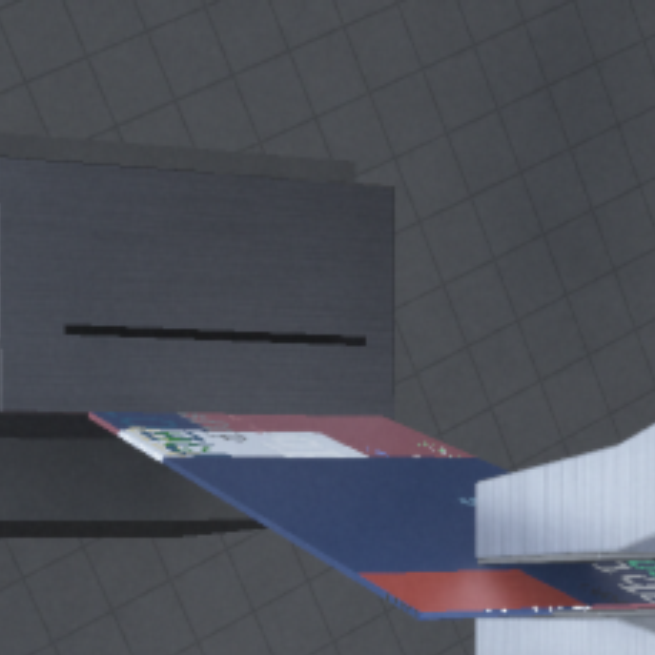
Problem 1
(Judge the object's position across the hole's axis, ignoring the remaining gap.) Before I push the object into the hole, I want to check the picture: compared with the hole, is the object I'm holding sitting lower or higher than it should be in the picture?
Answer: lower
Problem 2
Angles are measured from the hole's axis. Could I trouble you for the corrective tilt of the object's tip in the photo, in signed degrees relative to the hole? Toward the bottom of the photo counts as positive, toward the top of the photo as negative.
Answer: +21°
